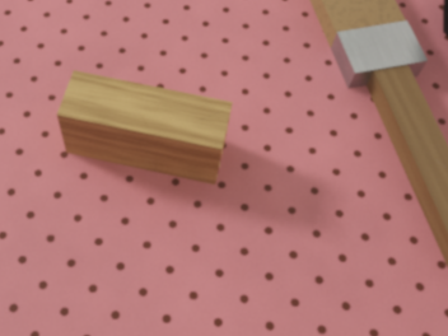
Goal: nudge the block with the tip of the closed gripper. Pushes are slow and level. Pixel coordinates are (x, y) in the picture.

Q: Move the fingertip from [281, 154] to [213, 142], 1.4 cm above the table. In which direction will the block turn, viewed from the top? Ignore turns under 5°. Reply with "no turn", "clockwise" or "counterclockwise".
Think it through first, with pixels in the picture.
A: In the picture, it goes mostly left.
The center of mass is at [145, 128].
The push's line passes through the center of mass.
Pushing left, through the center of mass, slides it with almost no turn.
Answer: no turn
